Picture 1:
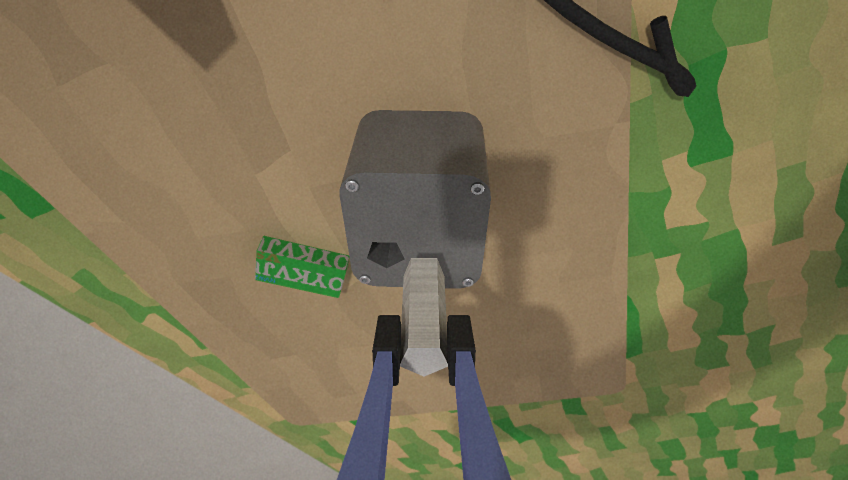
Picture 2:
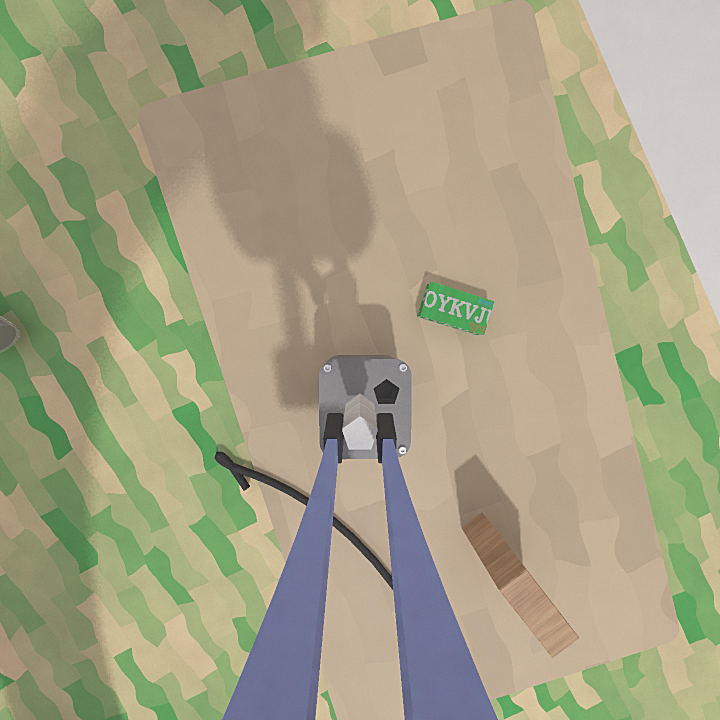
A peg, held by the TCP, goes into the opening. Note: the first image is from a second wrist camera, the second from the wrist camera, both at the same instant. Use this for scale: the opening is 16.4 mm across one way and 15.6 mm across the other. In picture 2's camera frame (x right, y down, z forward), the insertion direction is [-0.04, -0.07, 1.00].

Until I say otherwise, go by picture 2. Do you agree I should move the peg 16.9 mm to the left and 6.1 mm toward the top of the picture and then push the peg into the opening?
Not yet. That move goes the wrong way. Swing the peg's rear end 2° to the right and 4° toward the top of the picture, pivoting on its tip. Move the peg 16.9 mm to the right and 6.1 mm toward the top of the picture. Then guide it straight in.
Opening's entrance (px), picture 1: [385, 254]
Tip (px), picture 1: [424, 271]
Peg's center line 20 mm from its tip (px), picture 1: [424, 309]
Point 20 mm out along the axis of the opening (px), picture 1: [380, 290]
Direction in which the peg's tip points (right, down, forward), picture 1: [0.00, -0.63, 0.77]
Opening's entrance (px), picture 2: [386, 392]
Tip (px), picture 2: [359, 407]
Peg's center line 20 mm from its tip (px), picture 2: [359, 419]
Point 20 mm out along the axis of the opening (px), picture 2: [390, 398]
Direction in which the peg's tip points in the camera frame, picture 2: [0.00, -0.13, 0.99]
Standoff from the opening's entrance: 14.6 mm
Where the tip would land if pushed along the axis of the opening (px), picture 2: [359, 402]
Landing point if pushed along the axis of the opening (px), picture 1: [425, 245]

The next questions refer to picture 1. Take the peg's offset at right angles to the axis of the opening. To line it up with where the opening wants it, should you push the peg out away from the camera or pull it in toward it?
Push out

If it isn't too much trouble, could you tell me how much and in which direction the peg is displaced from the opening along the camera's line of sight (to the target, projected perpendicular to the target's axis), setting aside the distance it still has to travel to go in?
7.7 mm toward the camera
